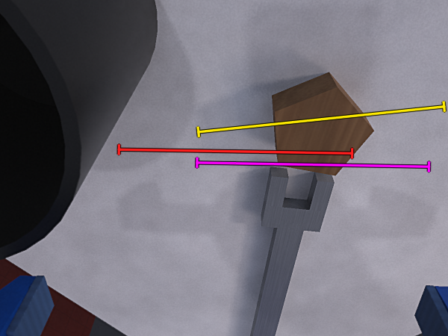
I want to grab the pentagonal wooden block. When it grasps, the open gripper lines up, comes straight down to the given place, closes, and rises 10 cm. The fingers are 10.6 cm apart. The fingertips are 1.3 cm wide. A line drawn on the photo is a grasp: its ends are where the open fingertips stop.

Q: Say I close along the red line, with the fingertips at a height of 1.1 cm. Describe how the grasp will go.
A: A finger hits the pentagonal wooden block on the way in.
